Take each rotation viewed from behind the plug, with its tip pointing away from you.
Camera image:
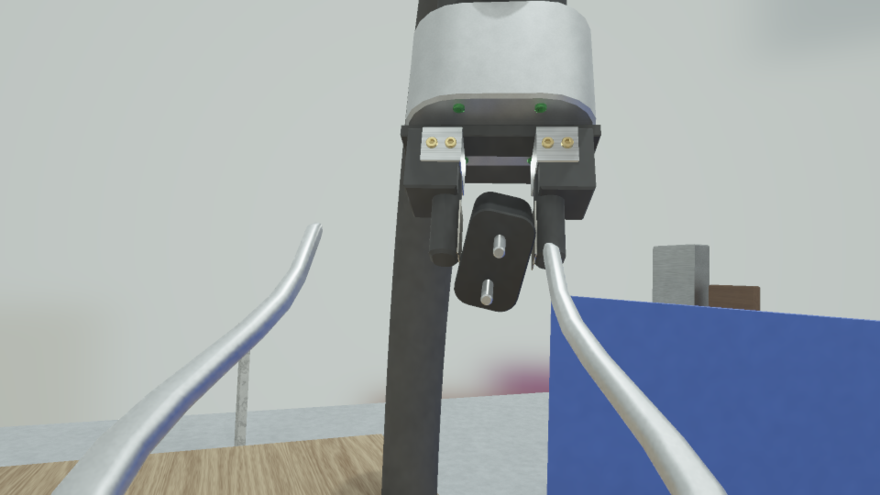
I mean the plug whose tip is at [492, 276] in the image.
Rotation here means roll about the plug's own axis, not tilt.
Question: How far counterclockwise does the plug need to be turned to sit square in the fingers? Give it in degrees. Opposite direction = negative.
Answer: -13
